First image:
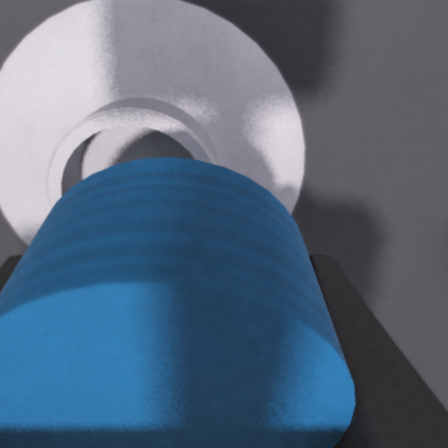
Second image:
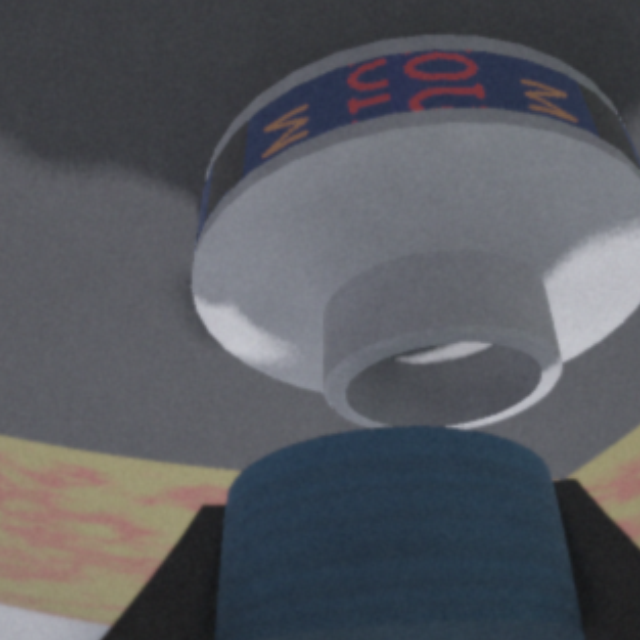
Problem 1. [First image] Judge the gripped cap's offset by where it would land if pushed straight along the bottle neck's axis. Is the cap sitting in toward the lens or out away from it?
out
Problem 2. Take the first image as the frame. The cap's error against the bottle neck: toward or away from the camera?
Away
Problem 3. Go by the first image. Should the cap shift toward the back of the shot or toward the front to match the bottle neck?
Toward the front
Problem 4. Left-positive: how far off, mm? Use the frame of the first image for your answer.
-11 mm
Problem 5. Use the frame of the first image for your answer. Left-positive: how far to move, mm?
11 mm
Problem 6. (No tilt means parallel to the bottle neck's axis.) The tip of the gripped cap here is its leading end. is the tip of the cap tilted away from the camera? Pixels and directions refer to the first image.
no
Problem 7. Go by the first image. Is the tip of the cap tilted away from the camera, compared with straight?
No
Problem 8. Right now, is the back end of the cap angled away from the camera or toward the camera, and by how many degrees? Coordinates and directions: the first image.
Away from the camera, 9 degrees
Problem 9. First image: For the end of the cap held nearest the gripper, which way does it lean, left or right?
right
